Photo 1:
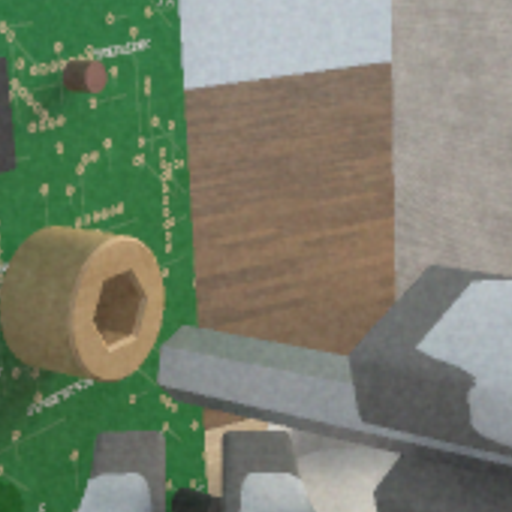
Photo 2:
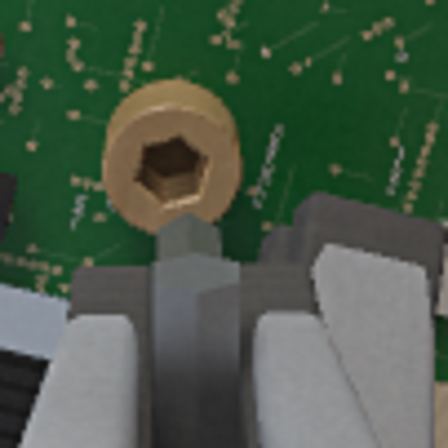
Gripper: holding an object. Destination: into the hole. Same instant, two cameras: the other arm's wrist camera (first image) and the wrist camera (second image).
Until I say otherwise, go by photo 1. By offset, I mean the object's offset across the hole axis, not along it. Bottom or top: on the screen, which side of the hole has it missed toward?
bottom
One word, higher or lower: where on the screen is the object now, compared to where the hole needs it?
lower
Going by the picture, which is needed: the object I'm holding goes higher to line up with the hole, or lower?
higher
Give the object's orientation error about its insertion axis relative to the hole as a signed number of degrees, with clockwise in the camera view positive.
-15°
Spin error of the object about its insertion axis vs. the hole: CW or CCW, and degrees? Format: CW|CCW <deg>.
CCW 15
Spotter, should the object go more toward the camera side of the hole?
No
